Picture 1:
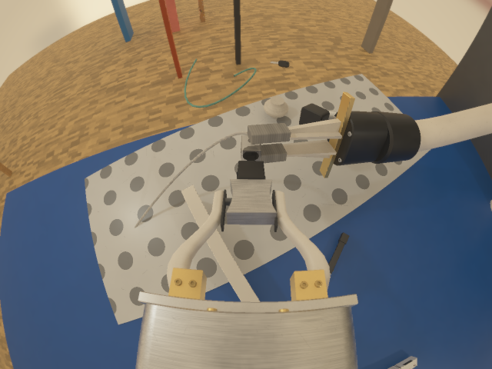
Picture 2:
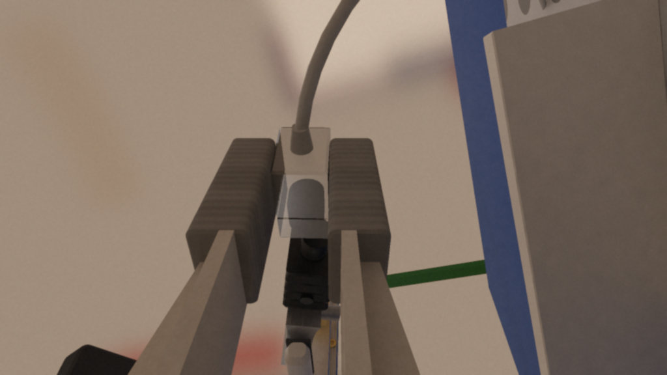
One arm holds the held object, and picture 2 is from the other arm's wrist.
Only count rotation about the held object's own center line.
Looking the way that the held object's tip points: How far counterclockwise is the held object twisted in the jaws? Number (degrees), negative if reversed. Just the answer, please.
0

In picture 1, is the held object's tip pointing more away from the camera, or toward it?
Away
